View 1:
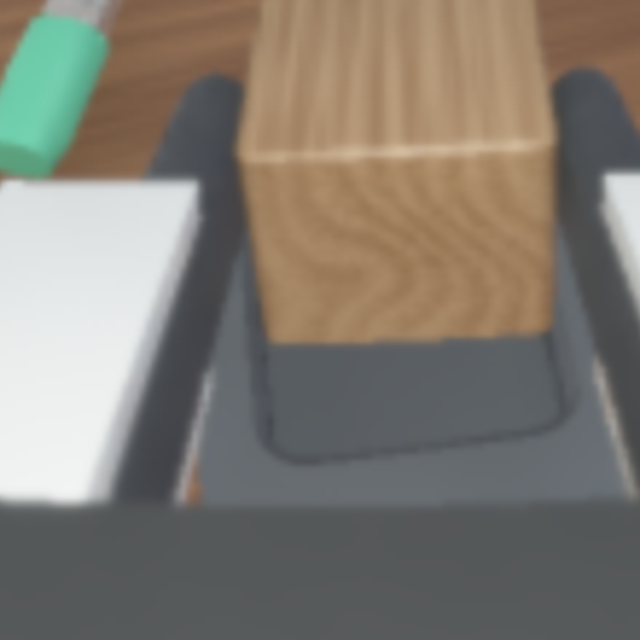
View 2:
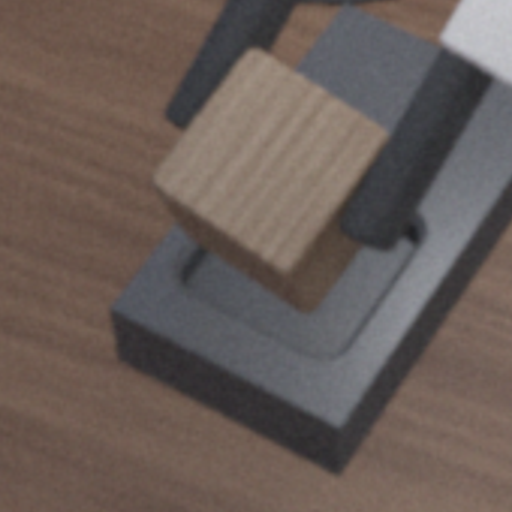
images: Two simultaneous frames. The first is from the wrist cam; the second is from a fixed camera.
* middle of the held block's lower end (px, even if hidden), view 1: [408, 248]
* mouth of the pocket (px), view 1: [403, 307]
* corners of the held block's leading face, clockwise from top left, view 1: [288, 174], [527, 163], [548, 332], [271, 344]
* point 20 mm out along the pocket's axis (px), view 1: [400, 238]
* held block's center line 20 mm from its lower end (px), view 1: [400, 133]
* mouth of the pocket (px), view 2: [299, 249]
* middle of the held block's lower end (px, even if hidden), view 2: [293, 208]
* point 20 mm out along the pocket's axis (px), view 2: [298, 199]
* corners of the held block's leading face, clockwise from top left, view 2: [277, 104], [404, 186], [309, 315], [183, 229]
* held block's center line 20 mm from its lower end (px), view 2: [277, 176]
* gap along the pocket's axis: 16.2 mm
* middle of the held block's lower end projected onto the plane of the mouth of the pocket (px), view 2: [294, 249]
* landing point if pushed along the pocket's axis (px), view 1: [409, 304]
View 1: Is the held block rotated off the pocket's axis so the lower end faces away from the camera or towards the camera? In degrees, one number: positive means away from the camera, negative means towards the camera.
-17.4
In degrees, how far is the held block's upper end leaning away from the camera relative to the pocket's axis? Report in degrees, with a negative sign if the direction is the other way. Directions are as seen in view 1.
+17.4
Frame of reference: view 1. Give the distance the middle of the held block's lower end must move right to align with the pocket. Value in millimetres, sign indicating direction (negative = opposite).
-1.0
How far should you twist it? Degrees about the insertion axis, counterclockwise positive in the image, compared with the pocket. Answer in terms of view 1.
+6.8
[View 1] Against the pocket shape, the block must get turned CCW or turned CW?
CCW
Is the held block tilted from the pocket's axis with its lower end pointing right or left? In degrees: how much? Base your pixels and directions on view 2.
9.3° right
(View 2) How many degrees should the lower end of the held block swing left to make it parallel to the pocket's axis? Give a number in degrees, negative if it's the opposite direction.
+9.3
